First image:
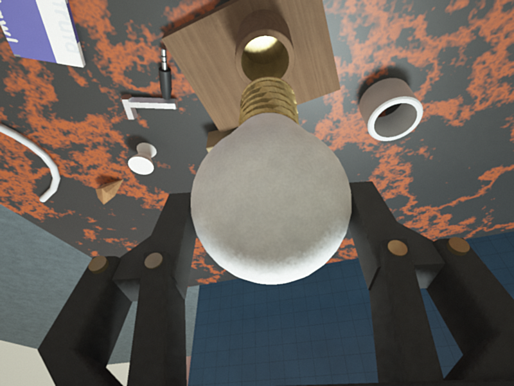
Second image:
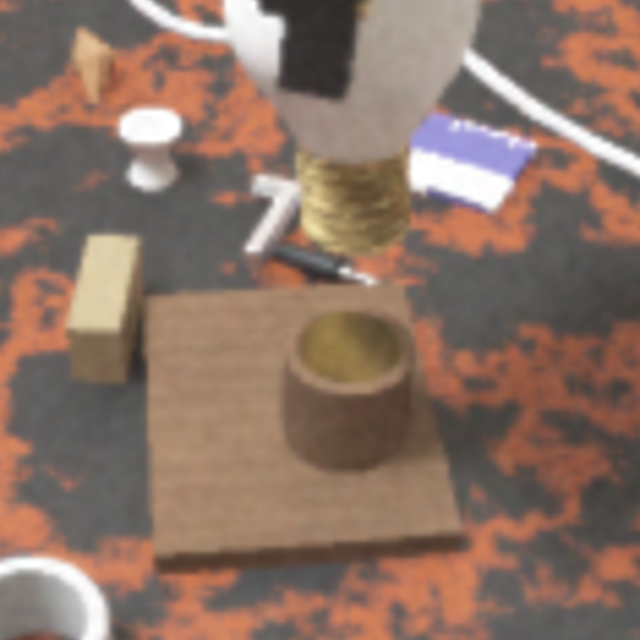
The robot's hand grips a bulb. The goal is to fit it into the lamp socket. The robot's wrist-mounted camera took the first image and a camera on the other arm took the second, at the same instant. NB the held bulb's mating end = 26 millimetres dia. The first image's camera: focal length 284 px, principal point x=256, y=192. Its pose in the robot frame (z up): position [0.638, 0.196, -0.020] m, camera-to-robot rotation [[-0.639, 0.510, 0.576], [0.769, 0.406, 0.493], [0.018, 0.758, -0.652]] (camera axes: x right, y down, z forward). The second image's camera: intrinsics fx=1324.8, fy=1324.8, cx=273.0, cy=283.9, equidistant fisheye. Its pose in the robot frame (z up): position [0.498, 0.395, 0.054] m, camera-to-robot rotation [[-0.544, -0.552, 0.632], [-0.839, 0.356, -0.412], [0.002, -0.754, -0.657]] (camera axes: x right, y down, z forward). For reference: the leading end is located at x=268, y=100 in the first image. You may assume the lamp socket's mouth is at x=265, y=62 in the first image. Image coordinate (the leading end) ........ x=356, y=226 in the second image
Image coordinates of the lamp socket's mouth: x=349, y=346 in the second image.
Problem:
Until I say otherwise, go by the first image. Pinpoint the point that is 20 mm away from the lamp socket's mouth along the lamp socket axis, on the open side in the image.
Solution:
x=266, y=80
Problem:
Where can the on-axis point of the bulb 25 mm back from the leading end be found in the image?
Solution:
x=268, y=137
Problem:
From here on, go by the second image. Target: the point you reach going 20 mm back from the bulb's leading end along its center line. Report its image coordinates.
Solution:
x=354, y=153
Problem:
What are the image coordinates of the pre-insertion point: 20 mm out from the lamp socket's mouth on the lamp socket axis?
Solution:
x=352, y=286
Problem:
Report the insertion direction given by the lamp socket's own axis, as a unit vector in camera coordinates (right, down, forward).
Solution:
[0.00, 0.75, 0.66]
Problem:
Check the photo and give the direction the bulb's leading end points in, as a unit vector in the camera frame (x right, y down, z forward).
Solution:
[0.05, 0.78, 0.62]
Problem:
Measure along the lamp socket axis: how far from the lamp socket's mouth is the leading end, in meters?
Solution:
0.039 m
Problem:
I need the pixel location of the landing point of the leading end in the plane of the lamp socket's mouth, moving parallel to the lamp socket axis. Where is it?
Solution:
x=349, y=346
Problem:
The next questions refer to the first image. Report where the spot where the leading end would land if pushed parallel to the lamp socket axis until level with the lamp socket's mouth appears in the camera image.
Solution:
x=265, y=62
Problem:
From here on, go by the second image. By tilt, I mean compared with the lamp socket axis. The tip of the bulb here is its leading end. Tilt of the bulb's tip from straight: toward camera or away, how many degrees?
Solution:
Toward, 2°
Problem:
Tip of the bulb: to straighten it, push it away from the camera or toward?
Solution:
Away
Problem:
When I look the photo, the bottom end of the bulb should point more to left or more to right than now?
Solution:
left
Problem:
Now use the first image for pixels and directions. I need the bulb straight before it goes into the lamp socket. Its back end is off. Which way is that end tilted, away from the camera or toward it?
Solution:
Away from the camera.
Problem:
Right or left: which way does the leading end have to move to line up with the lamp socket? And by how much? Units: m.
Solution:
0.000 m
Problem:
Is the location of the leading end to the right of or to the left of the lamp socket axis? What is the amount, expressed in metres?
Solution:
0.000 m
